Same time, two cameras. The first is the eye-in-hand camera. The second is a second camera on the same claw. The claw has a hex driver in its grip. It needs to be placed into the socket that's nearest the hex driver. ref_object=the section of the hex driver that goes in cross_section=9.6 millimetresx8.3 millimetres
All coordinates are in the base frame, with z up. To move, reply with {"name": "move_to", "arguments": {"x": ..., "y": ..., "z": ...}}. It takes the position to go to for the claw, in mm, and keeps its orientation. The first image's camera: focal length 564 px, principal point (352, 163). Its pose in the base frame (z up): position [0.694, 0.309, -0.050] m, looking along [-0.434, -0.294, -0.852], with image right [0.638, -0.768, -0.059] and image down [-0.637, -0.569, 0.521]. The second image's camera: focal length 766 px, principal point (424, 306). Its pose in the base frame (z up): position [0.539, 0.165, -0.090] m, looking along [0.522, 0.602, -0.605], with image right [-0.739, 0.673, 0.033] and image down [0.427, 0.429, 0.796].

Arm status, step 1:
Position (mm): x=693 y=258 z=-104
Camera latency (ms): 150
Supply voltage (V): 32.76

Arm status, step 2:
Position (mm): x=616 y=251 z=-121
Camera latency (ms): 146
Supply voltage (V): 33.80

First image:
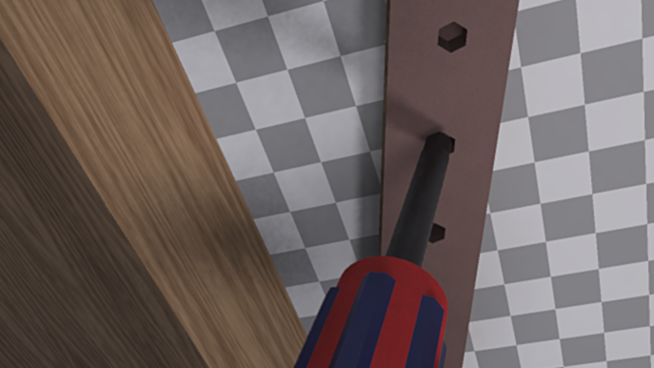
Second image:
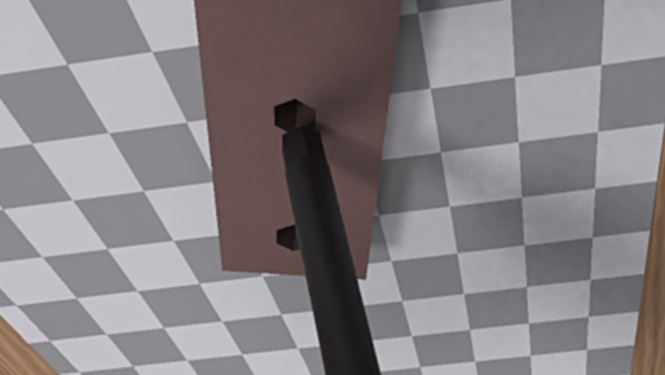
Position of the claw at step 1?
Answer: x=693 y=258 z=-104
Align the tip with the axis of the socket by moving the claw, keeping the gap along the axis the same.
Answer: {"name": "move_to", "arguments": {"x": 615, "y": 248, "z": -121}}
